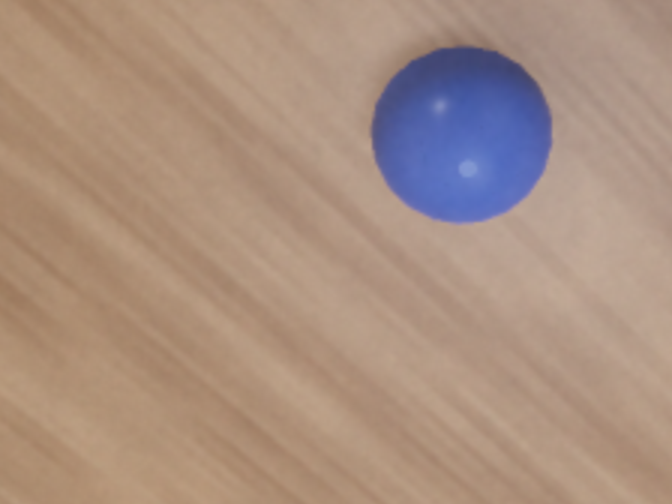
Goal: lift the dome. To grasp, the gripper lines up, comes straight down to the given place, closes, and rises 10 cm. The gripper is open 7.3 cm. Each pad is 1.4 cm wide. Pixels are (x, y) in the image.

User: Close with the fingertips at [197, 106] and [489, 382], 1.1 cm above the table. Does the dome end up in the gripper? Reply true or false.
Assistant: false
